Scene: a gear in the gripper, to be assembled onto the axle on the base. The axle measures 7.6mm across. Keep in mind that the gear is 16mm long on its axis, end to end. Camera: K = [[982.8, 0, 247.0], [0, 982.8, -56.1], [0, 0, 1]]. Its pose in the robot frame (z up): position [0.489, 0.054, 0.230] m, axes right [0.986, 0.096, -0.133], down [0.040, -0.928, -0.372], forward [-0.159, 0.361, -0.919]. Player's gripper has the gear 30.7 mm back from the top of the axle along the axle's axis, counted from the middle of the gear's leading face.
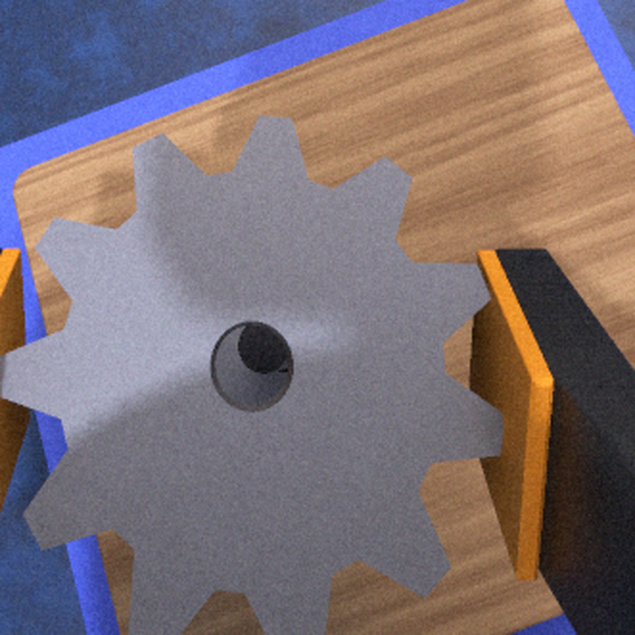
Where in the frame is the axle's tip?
(263, 345)
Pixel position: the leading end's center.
(251, 364)
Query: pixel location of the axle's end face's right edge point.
(288, 345)
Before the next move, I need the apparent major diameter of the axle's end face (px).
55
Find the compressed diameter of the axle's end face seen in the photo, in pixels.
50
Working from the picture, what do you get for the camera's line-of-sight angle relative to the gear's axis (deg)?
0
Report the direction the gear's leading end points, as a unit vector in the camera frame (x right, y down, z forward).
[0.00, 0.39, 0.92]
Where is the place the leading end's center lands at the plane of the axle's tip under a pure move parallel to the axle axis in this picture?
(278, 360)
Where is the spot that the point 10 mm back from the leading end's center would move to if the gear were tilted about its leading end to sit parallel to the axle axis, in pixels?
(239, 366)
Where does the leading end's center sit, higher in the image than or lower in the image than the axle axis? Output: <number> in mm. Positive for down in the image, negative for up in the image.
1.9
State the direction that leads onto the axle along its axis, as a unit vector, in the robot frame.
[0.00, 0.00, -1.00]
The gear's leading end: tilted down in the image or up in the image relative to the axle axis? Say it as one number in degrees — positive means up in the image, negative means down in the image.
-1
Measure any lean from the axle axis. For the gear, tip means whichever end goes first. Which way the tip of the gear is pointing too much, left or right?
It points too much to the left.
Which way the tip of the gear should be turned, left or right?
It should be turned to the right.
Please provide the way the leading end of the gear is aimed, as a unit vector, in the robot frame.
[-0.13, -0.02, -0.99]
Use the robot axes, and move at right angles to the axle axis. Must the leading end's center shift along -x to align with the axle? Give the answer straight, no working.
Yes
